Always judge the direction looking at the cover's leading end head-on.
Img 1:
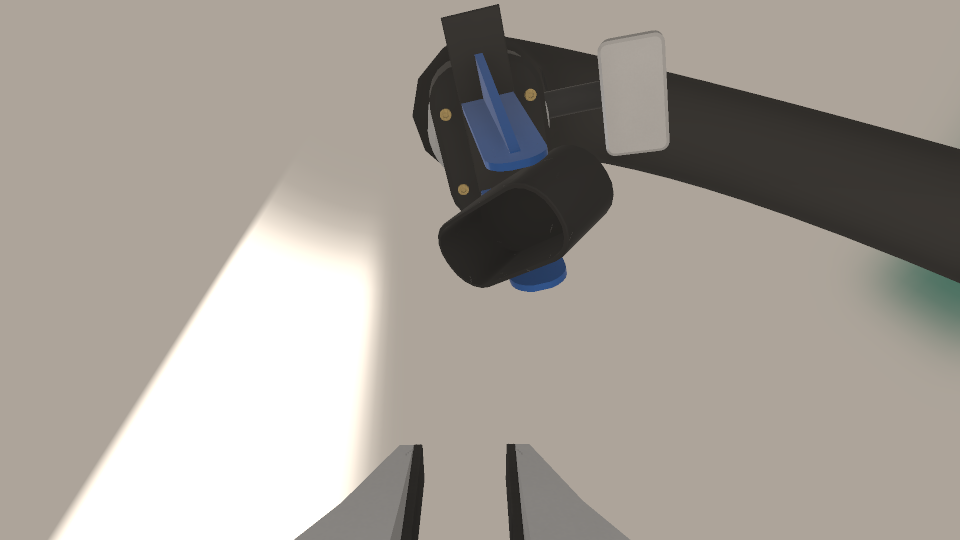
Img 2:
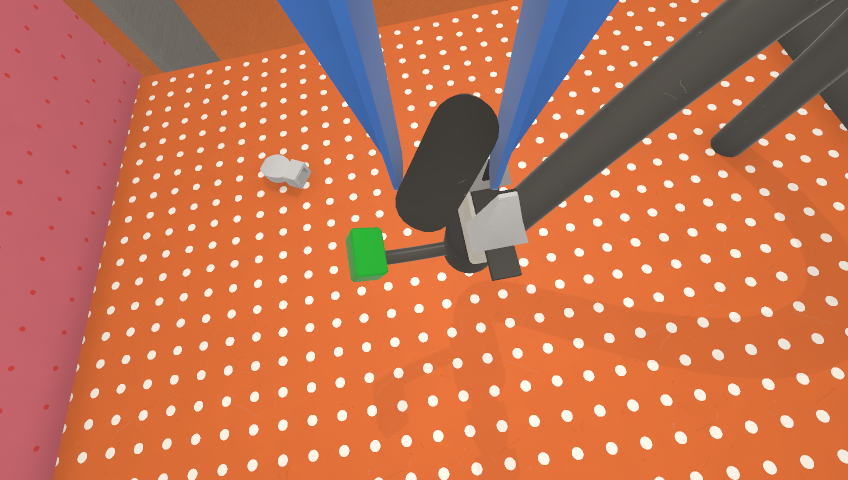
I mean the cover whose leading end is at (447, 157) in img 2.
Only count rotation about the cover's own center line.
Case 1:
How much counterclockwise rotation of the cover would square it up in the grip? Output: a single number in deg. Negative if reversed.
-27
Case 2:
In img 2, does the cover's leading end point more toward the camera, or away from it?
away
